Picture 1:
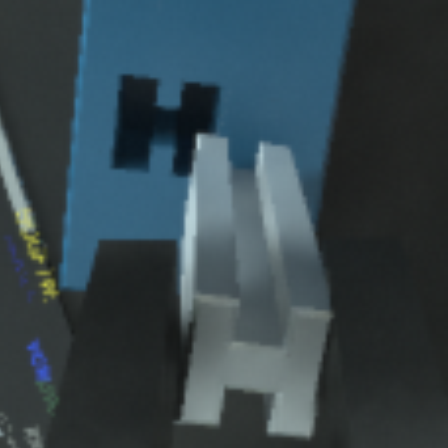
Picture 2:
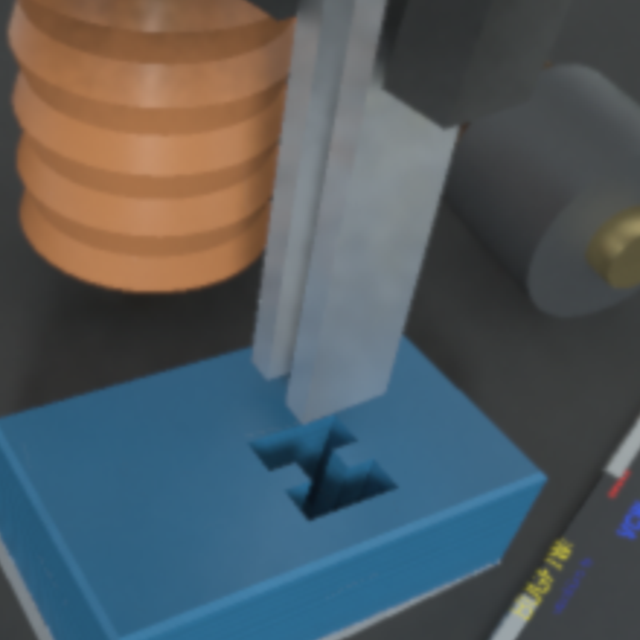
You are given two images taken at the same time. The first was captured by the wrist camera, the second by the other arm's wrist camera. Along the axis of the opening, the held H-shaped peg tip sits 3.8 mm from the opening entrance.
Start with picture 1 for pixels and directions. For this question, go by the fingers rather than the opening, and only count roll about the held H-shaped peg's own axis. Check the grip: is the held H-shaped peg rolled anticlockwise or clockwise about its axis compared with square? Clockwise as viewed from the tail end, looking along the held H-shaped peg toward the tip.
clockwise

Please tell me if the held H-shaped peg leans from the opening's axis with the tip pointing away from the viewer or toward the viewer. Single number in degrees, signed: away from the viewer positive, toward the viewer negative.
6

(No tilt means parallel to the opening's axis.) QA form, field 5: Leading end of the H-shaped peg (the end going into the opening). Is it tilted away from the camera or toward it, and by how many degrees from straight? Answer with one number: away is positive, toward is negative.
6°

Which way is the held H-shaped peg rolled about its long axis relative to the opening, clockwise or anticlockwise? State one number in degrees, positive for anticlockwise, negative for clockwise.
-1

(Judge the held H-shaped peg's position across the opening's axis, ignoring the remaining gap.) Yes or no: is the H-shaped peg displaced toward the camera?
No

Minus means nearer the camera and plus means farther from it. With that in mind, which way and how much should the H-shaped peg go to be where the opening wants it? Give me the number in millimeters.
-7 mm
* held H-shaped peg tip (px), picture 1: (236,183)
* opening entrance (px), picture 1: (165,127)
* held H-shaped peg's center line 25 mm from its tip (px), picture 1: (241,234)
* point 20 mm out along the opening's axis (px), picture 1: (159,175)
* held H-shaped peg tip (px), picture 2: (316,379)
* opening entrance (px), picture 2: (322,465)
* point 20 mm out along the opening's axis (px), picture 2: (359,354)
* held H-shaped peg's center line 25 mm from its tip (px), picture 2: (345,238)
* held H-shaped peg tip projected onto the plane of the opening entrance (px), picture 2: (311,398)
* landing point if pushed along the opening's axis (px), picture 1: (235,173)

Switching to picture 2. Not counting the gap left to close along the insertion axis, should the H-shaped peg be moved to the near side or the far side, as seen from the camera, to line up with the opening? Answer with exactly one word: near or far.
near

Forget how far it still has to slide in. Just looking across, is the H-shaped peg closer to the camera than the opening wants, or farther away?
farther away
